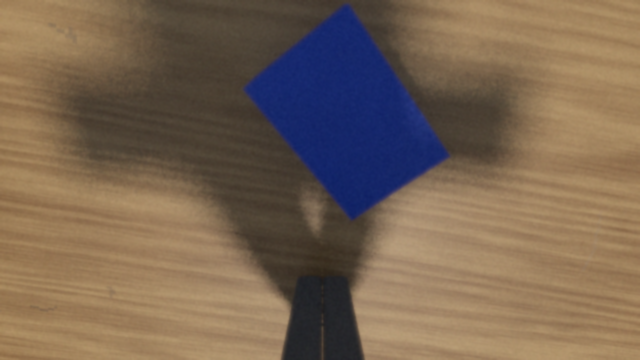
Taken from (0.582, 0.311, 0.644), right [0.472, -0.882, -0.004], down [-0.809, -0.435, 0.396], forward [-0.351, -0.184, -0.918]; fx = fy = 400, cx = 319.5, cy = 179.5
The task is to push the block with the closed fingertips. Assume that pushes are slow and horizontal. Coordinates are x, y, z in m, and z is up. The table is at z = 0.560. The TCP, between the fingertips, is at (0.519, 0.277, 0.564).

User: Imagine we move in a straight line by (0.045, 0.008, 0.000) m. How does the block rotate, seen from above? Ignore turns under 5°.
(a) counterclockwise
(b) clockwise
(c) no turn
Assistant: a
